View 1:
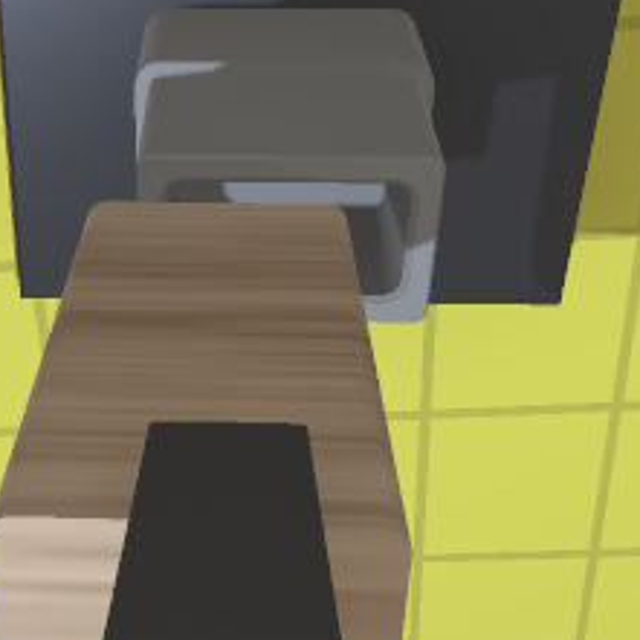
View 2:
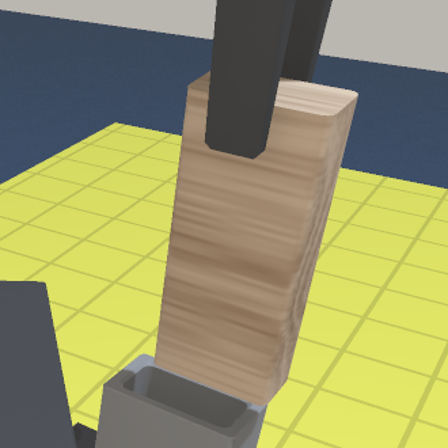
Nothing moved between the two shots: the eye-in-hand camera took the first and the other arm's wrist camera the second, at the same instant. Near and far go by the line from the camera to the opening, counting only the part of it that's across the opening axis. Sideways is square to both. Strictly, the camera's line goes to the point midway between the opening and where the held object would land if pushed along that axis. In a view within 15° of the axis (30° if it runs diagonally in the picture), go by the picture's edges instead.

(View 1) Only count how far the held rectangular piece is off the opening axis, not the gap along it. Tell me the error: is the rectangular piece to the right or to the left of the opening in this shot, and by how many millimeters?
To the left, 9 millimeters
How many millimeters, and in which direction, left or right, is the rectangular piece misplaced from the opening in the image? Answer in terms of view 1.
9 mm, left
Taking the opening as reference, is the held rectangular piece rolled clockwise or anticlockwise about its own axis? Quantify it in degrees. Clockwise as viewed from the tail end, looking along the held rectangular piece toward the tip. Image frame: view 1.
0.0 degrees
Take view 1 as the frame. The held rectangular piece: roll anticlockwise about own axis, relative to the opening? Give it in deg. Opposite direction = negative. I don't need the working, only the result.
0.0
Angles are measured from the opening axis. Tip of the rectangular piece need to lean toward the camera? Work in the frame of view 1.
Yes
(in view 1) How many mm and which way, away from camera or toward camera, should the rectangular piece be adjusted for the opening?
3 mm away from the camera.
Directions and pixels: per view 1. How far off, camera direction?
3 mm too close to the camera.
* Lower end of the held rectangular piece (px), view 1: x=215, y=264
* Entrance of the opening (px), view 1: x=285, y=243
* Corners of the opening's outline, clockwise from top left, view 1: x=165, y=184, x=413, y=186, x=400, y=298, x=166, y=295
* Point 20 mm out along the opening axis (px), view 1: x=290, y=316
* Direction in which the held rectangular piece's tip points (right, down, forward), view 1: [0.07, -0.53, 0.85]
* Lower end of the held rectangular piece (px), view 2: x=219, y=369
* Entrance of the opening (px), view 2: x=184, y=392
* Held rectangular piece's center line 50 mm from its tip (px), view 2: x=252, y=192
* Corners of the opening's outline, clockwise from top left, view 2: x=120, y=384, x=147, y=361, x=251, y=401, x=226, y=427
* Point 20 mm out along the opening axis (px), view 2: x=197, y=329
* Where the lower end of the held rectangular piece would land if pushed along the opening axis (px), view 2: x=210, y=409
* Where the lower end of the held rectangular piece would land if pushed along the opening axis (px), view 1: x=216, y=221
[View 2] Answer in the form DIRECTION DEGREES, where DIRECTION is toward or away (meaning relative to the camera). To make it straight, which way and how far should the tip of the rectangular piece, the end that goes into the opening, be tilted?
toward 5.9
